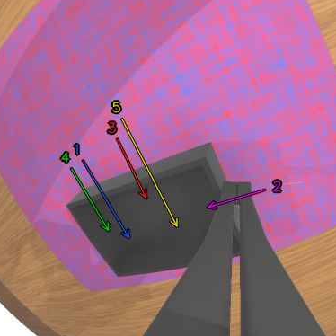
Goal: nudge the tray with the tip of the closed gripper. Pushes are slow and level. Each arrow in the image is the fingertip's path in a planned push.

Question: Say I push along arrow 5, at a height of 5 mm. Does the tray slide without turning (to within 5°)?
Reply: No.

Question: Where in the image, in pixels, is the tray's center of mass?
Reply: (156, 217)

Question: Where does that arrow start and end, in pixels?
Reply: From (121, 118) to (176, 226)
